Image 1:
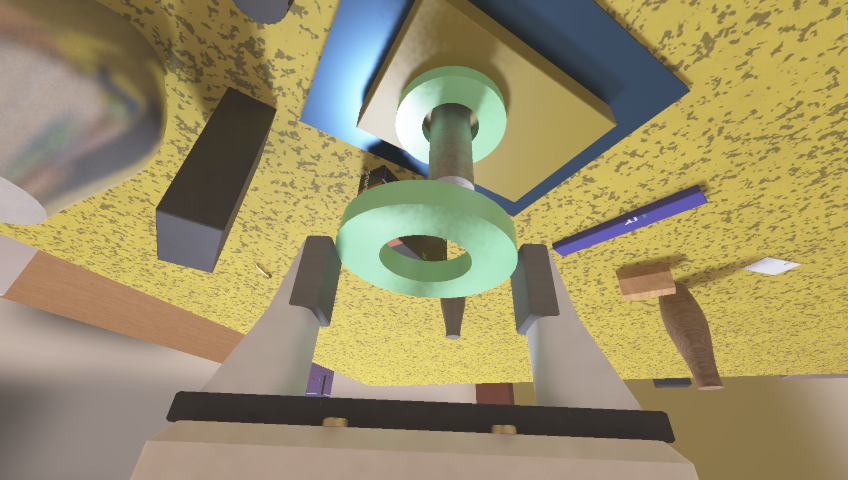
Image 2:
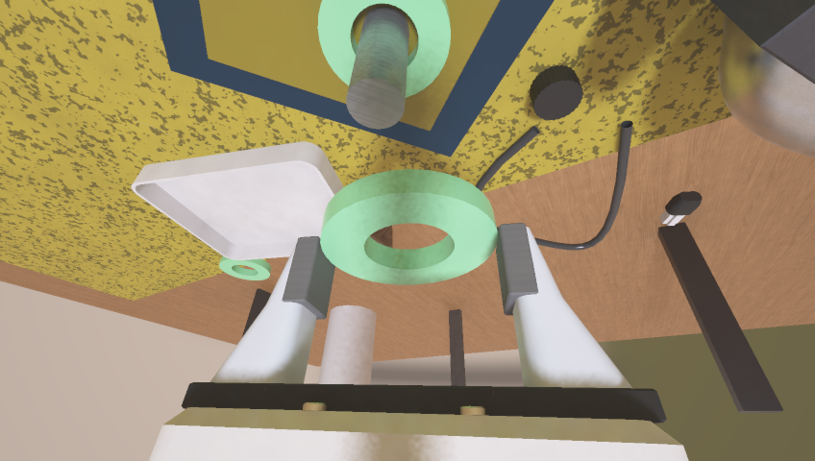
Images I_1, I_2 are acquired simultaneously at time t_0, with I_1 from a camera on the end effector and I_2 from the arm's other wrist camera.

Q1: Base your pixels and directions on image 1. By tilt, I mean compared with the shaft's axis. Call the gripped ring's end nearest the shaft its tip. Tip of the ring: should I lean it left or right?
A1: Left.
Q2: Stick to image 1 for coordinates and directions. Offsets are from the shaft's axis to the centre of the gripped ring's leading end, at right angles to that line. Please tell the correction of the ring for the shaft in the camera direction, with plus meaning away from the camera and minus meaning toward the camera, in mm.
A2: +21 mm
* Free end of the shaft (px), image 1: x=451, y=192
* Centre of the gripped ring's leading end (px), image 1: x=427, y=239
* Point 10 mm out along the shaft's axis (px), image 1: x=451, y=210
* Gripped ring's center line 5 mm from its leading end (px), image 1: x=426, y=252
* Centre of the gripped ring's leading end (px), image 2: x=408, y=227
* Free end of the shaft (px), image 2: x=375, y=105
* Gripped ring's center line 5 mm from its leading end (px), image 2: x=409, y=240
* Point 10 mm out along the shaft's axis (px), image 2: x=372, y=124
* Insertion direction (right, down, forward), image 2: [0.04, -0.84, 0.55]
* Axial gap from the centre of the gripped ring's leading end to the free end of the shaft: 39 mm
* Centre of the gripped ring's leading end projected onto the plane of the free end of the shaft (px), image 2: x=412, y=147
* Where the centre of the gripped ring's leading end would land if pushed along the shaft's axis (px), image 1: x=430, y=155
